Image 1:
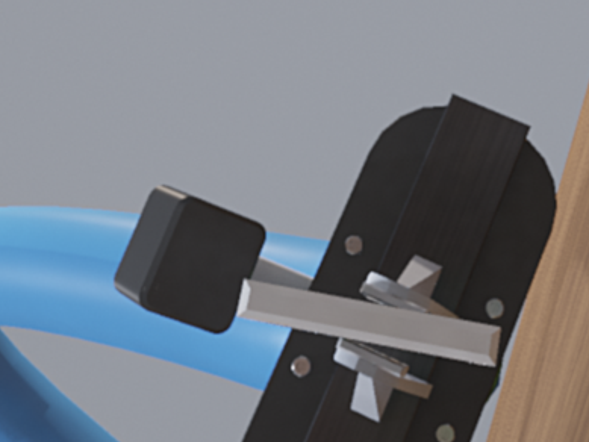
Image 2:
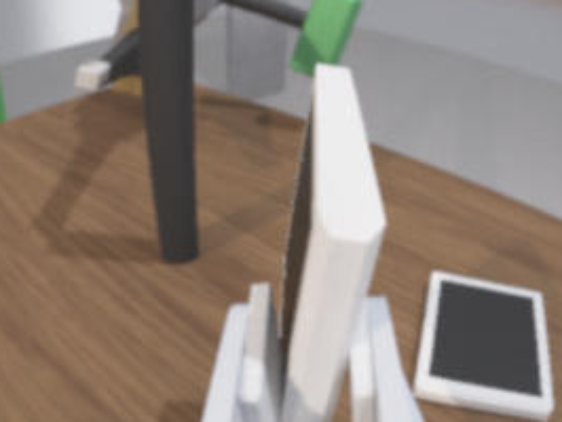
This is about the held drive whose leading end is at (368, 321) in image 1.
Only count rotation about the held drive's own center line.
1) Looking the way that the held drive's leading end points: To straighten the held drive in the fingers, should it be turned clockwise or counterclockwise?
counterclockwise
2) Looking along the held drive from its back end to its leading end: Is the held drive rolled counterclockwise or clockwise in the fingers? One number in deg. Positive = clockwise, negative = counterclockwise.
13.4
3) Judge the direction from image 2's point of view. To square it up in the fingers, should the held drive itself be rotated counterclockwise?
yes
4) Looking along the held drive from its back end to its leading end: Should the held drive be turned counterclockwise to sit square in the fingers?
yes
